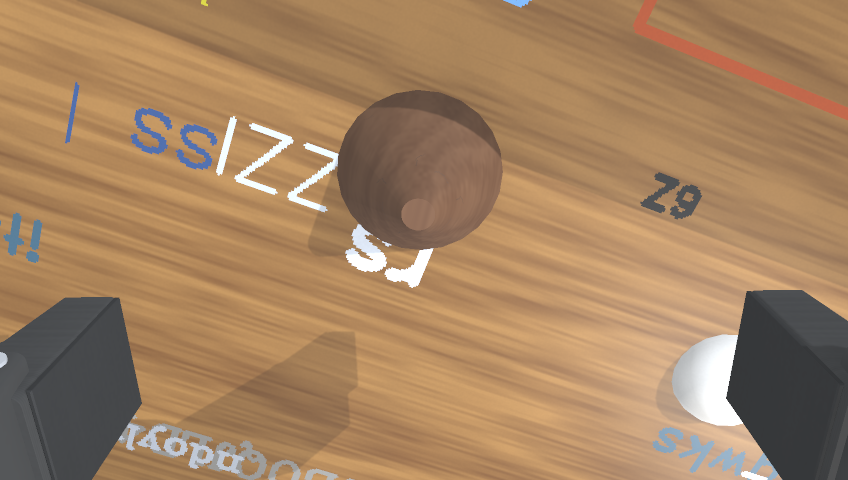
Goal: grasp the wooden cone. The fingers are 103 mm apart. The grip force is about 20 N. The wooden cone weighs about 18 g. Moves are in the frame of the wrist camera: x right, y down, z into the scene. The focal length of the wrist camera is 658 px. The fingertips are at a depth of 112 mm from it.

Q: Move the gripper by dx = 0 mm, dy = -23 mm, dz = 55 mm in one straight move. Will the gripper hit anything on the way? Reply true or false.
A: false

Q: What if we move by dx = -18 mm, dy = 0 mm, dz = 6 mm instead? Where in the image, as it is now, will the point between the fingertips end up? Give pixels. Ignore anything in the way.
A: [331, 342]

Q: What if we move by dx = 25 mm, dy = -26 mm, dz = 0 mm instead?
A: [579, 199]

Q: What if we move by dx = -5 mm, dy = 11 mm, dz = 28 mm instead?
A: [405, 378]

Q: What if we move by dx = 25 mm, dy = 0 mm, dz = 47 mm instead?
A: [533, 317]

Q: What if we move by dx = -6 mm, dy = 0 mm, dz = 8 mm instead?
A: [397, 342]

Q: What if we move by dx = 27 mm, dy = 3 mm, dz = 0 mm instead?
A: [587, 366]

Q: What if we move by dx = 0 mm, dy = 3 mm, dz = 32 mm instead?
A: [430, 337]
